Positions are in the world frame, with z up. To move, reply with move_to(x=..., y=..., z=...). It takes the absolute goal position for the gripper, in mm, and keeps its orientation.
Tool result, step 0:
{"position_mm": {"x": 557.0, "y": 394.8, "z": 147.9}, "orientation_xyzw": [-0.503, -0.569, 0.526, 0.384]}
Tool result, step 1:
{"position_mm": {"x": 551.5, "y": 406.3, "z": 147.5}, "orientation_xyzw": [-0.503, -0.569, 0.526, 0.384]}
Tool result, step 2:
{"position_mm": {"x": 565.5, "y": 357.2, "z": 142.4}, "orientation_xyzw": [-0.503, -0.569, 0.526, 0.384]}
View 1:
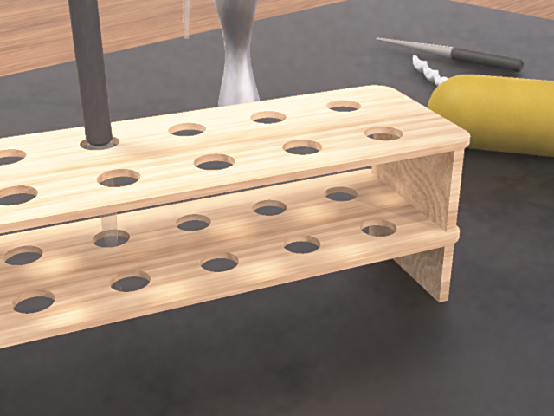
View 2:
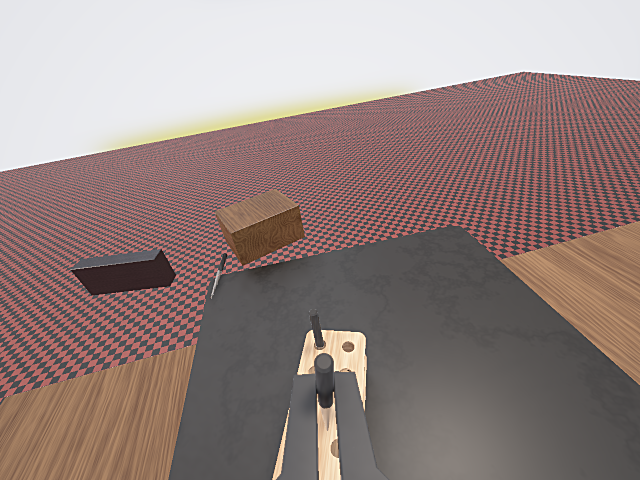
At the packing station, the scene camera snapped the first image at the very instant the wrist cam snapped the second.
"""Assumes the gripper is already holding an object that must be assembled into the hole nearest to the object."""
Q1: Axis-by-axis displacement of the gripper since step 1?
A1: {"x": 14.0, "y": -49.1, "z": -5.1}
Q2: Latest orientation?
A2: [-0.503, -0.569, 0.526, 0.384]
